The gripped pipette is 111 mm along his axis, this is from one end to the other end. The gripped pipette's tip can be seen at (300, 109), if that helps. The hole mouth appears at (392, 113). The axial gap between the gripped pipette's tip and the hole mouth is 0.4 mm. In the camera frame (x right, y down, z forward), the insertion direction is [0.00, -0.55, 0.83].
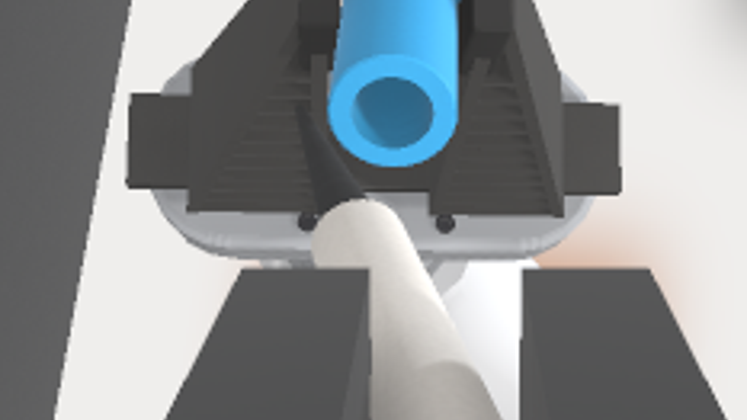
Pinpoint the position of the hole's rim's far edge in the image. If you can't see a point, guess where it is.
(387, 148)
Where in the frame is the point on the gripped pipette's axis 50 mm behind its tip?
(371, 273)
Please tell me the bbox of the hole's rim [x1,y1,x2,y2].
[351, 77, 433, 148]
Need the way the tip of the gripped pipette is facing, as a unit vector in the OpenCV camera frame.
[-0.25, -0.41, 0.88]
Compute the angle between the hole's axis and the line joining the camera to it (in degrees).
30.1 deg
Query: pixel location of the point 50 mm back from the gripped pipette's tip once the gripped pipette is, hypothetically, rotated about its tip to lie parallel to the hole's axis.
(258, 338)
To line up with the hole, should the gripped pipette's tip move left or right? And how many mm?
Right, 12.9 mm
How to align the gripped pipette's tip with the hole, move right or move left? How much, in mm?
Right, 12.9 mm
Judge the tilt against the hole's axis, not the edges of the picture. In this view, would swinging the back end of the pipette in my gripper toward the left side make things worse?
No
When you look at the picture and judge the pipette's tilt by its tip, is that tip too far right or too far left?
The tip is too far left.
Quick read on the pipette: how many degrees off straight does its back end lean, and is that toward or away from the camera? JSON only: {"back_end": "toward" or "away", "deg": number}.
{"back_end": "toward", "deg": 10.6}
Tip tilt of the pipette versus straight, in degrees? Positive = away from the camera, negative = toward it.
+10.6°
